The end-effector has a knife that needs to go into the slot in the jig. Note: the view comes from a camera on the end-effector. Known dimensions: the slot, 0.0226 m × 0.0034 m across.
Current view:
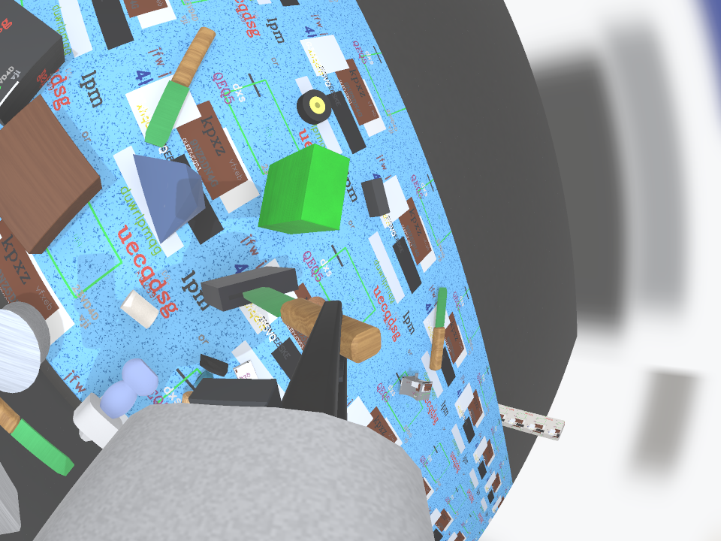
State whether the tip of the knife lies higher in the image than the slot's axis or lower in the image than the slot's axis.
higher

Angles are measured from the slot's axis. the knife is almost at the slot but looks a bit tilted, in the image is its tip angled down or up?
its tip is angled up.

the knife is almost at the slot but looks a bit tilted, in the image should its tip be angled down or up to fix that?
its tip should be angled down.

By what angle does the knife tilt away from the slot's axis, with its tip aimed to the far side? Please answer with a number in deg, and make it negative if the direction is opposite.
-2

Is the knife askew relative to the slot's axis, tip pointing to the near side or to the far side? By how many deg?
2 degrees to the near side

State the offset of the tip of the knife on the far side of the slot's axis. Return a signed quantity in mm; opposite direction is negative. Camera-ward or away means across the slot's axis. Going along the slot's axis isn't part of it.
5.2
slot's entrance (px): (242, 294)
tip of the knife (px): (252, 290)
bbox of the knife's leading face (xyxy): [242, 287, 262, 294]
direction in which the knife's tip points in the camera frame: [-0.66, -0.15, 0.74]
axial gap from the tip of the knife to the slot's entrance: 5.8 mm
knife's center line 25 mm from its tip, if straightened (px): (266, 293)
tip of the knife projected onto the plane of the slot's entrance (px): (249, 289)
